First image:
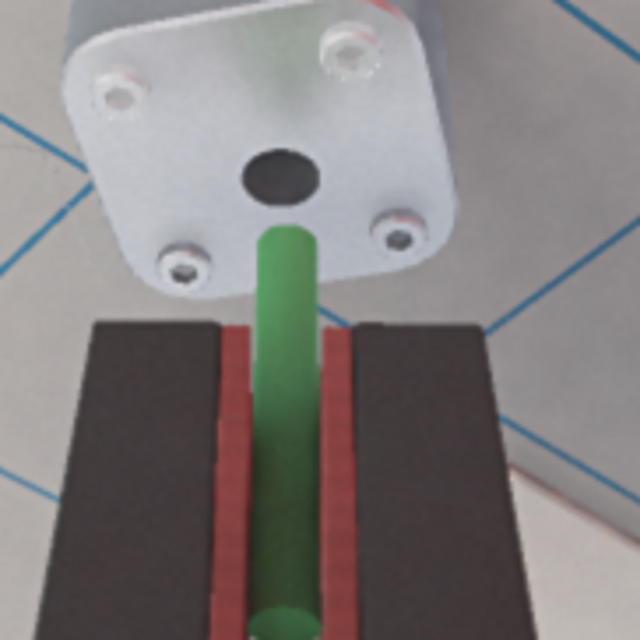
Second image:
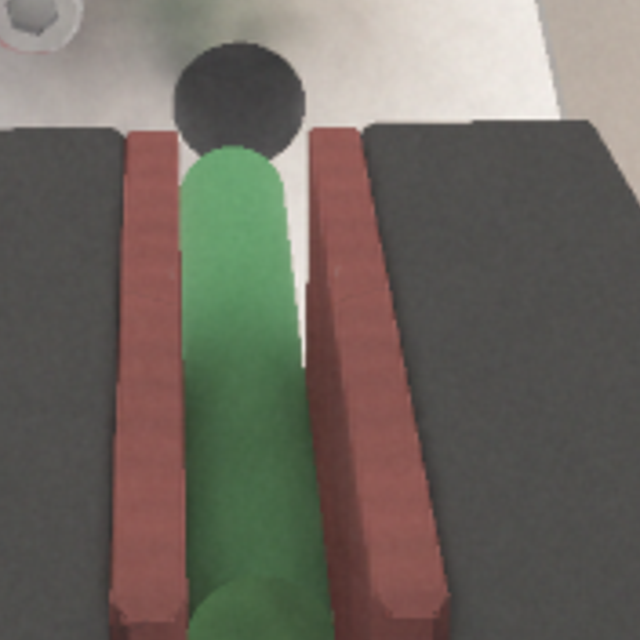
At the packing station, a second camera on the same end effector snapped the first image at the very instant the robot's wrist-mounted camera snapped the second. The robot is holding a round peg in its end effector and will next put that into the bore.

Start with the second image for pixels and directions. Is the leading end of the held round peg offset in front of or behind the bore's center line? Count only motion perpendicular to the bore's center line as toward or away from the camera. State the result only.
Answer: behind

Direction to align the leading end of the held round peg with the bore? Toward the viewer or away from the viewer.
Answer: toward

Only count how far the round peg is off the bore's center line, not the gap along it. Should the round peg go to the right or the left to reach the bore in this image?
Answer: The right
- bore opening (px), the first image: [280, 178]
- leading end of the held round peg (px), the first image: [287, 246]
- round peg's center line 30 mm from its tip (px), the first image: [285, 544]
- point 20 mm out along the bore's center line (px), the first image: [279, 353]
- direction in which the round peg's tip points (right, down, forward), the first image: [0.06, -0.68, 0.73]
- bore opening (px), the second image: [239, 105]
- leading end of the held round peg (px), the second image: [232, 195]
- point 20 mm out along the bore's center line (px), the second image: [251, 272]
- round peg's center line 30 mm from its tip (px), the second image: [253, 529]
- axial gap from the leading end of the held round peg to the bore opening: 0.0092 m
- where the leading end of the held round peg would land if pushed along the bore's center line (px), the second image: [227, 124]
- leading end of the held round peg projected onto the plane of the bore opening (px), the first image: [287, 169]
